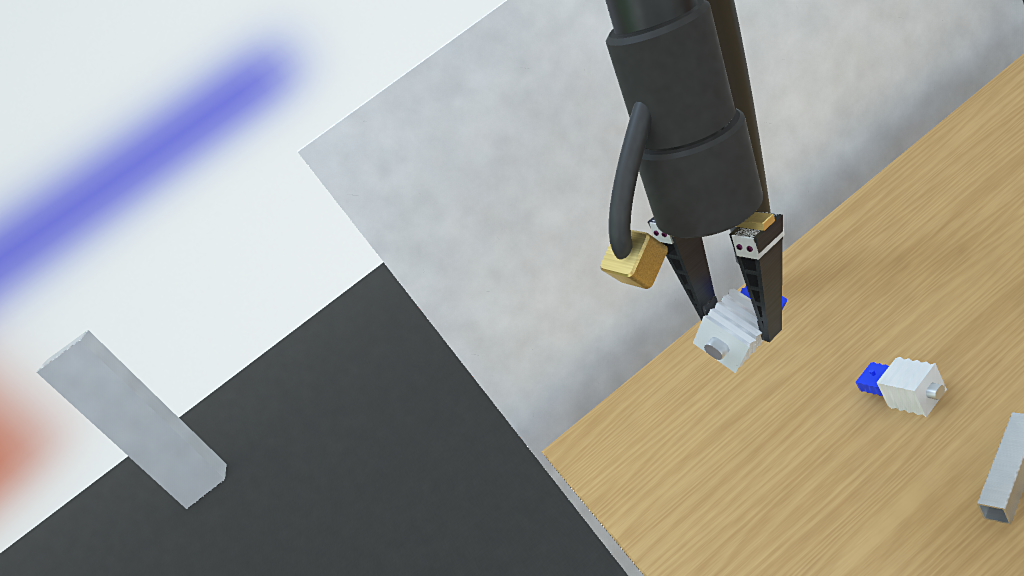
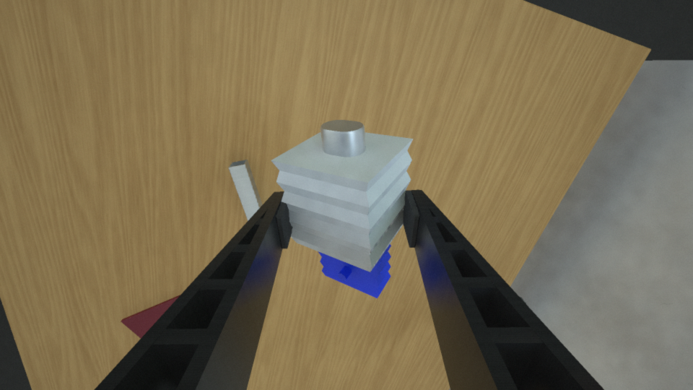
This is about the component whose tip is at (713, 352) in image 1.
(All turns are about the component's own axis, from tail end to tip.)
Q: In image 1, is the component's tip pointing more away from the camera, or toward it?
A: Toward

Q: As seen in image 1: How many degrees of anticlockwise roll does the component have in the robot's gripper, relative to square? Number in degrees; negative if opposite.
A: -31

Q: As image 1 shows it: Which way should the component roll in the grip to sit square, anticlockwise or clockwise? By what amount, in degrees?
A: 31° anticlockwise

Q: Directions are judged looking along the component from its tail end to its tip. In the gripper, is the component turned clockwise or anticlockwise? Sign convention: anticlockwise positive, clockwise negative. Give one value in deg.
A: 31

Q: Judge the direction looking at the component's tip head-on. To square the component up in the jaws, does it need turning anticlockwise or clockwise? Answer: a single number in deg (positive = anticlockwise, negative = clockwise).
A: 31
